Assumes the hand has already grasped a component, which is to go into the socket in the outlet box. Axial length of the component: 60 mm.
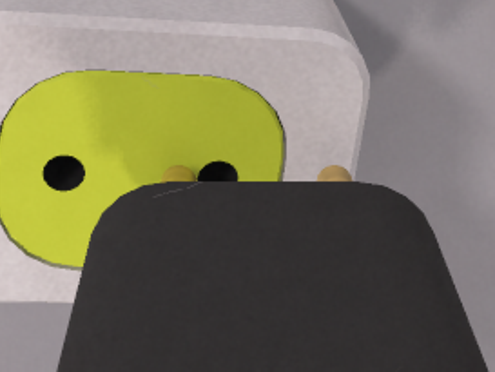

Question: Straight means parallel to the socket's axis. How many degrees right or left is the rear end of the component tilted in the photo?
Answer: 5.3° left.

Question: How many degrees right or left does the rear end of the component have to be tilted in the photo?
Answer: 5.3° right.

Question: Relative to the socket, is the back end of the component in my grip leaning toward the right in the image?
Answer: No

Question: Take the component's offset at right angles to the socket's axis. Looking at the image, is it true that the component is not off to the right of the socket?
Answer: No

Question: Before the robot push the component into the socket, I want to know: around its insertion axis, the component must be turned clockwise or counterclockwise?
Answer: Clockwise

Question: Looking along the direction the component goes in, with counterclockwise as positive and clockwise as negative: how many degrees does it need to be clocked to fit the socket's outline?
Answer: -6.0°

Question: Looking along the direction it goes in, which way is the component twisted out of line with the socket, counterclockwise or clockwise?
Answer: It's twisted 6.0° counterclockwise out of line.

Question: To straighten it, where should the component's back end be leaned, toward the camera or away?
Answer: It should be leaned away from the camera.
